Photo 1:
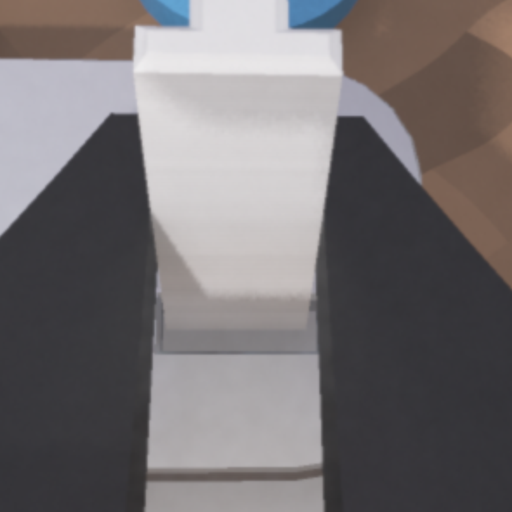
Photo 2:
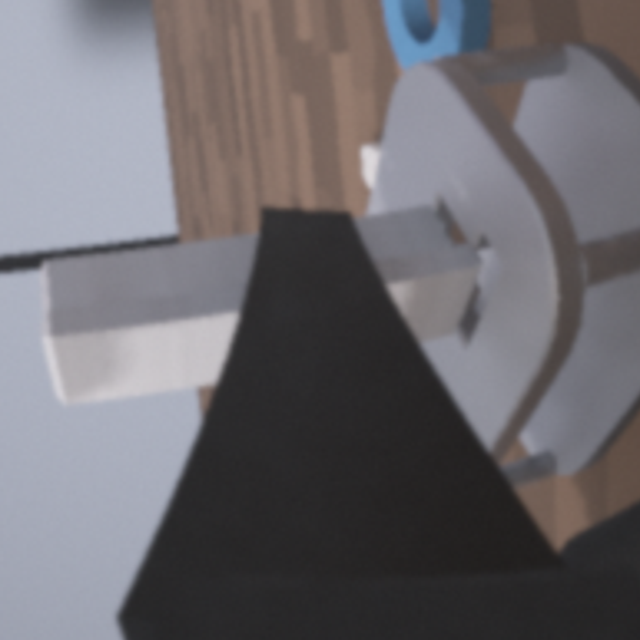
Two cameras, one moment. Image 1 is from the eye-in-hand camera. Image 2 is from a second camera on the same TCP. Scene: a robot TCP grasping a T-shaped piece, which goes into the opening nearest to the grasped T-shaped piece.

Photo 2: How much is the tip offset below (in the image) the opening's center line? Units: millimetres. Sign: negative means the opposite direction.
-0.4
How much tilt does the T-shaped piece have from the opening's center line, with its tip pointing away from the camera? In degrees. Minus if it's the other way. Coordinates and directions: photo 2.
0
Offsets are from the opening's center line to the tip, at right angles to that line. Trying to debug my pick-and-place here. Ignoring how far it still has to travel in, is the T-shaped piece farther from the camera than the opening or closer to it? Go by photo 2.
Farther
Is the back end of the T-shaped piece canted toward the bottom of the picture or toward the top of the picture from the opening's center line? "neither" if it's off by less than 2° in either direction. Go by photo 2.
neither
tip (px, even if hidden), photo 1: (236, 269)
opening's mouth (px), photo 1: (240, 276)
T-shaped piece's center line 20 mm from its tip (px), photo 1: (237, 183)
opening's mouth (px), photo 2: (455, 261)
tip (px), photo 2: (451, 259)
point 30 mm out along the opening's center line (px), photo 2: (229, 303)
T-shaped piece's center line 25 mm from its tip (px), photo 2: (266, 294)
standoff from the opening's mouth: 0.2 mm
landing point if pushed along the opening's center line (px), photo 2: (452, 258)
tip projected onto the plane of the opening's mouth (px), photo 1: (236, 269)
